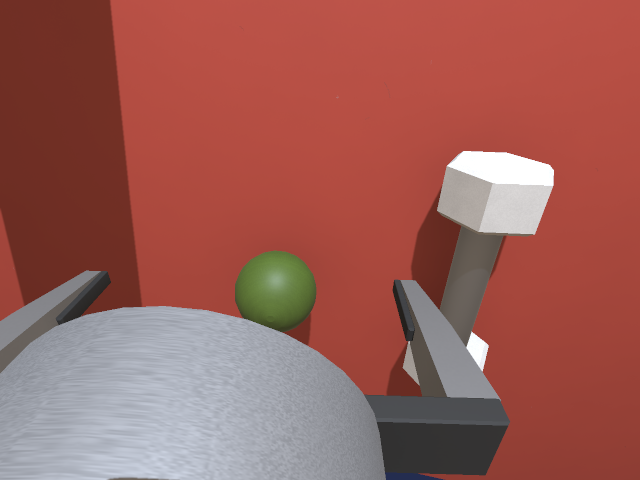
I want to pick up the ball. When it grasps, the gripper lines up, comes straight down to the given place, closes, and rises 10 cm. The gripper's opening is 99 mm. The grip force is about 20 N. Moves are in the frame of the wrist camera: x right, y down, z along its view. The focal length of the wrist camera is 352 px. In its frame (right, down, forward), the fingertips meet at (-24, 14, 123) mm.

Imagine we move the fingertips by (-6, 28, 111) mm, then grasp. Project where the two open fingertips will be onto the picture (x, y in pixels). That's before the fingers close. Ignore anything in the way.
(201, 301) and (349, 305)

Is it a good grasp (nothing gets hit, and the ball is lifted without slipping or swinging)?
Yes.

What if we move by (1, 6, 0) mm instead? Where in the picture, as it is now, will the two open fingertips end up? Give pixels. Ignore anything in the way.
(111, 293) and (394, 301)

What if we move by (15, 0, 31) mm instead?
(187, 268) and (412, 275)

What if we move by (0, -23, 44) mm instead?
(165, 218) and (373, 224)

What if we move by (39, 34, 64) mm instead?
(254, 327) and (440, 332)

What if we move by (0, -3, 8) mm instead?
(122, 264) and (388, 272)

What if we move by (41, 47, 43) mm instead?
(252, 367) and (461, 373)
